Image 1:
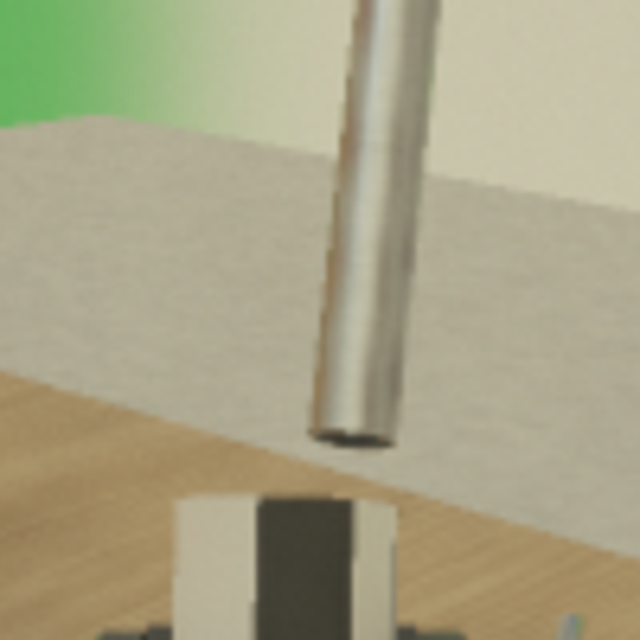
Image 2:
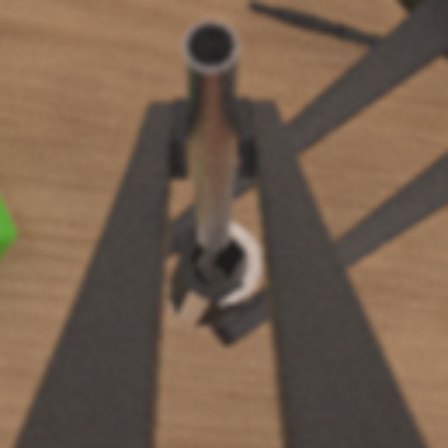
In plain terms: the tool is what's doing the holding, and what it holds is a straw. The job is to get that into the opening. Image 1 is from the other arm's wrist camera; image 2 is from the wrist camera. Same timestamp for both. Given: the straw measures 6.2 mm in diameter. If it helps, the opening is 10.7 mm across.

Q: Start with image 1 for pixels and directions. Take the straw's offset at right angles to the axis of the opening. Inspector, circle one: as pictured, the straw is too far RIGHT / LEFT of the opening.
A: Right

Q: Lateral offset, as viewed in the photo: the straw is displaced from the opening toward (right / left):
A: Right

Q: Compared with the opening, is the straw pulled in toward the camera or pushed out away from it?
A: Pulled in

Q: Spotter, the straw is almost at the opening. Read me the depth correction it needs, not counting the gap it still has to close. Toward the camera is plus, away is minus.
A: -1.4 mm

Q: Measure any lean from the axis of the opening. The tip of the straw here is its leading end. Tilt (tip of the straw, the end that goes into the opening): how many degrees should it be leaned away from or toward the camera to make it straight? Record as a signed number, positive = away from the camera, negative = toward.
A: 5°

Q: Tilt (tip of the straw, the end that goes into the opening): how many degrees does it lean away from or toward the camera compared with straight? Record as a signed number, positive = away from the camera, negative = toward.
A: -5°
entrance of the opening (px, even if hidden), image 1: (287, 505)
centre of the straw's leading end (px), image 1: (352, 440)
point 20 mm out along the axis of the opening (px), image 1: (296, 221)
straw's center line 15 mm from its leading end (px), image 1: (374, 231)
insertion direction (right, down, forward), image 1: [-0.03, 1.00, -0.05]
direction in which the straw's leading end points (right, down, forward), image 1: [-0.11, 0.98, -0.14]
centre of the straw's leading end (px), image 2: (214, 233)
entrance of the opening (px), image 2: (220, 261)
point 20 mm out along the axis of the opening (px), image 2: (233, 238)
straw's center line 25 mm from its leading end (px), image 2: (213, 198)
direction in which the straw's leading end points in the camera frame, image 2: [0.00, 0.36, 0.93]
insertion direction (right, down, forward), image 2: [-0.11, 0.35, 0.93]
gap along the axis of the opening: 4.5 mm
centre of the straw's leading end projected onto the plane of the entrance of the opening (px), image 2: (211, 238)
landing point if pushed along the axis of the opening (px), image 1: (350, 505)

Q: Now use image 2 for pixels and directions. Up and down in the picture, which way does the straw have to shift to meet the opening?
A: Down
